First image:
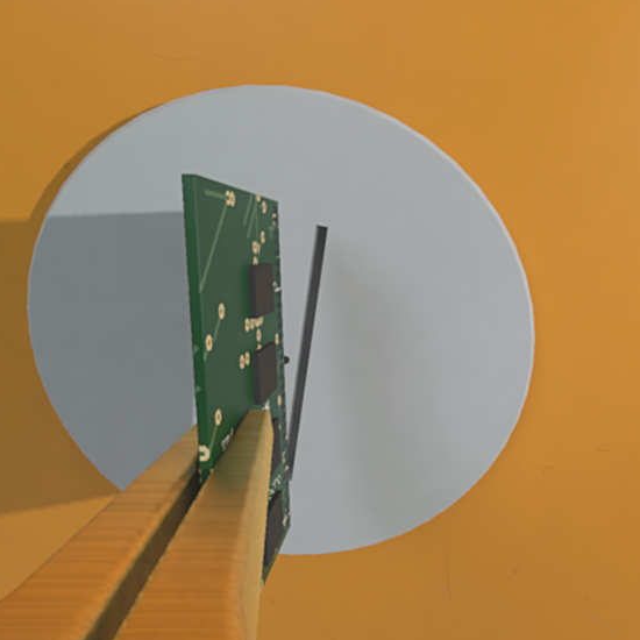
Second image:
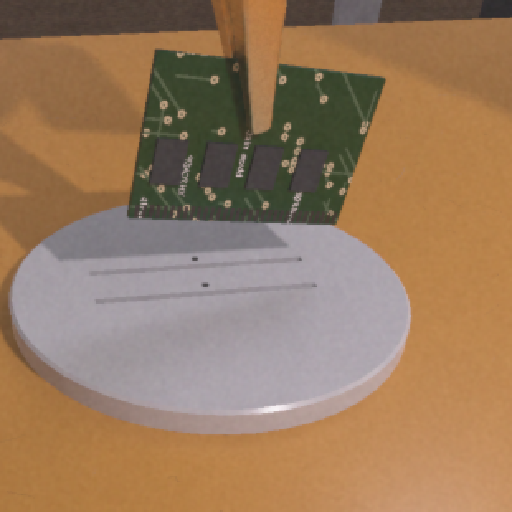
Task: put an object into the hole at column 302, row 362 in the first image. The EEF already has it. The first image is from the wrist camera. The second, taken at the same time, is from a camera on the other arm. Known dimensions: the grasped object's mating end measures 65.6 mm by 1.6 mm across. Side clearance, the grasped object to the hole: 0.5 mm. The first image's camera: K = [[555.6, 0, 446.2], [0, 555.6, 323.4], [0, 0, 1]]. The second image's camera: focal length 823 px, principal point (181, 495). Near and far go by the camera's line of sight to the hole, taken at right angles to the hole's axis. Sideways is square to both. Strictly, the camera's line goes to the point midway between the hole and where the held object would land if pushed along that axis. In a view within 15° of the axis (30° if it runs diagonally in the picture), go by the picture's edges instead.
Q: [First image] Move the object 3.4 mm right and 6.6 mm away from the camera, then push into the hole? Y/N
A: No. Tilt the object's tail end 5° right and 10° away from the camera, pivoting on its leading end. Turn it 11° clockwise, as seen from its tail end. Then make that move, and push it straight in.

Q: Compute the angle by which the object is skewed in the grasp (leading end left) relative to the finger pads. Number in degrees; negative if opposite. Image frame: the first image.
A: +2
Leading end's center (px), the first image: (280, 369)
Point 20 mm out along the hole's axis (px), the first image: (283, 399)
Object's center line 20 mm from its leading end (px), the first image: (251, 396)
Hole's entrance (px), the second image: (208, 293)
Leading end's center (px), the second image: (237, 221)
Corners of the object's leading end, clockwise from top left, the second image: (130, 216), (329, 222), (332, 225), (132, 218)
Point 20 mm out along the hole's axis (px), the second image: (211, 229)
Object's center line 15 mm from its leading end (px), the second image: (251, 167)
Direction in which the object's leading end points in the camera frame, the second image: [-0.20, 0.74, 0.65]
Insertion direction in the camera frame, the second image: [-0.03, 0.71, 0.70]
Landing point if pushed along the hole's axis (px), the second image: (231, 289)
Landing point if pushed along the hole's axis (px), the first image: (302, 333)
